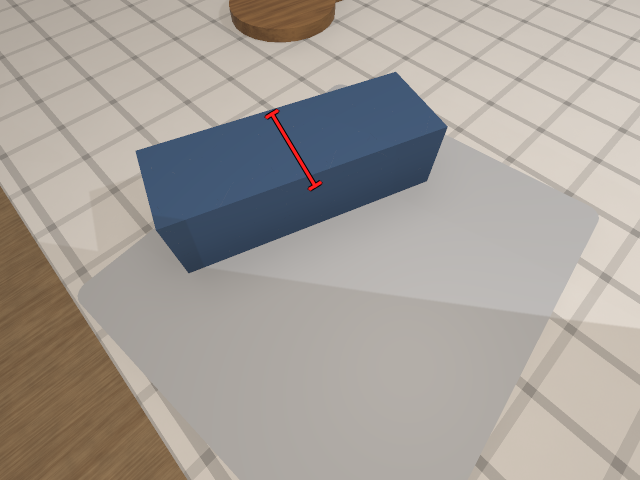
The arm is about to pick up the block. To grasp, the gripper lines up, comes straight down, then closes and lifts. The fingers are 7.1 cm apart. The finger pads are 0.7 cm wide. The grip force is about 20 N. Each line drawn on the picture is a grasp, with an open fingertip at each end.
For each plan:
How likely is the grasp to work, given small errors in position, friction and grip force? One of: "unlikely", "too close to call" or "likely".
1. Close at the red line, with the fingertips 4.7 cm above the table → likely
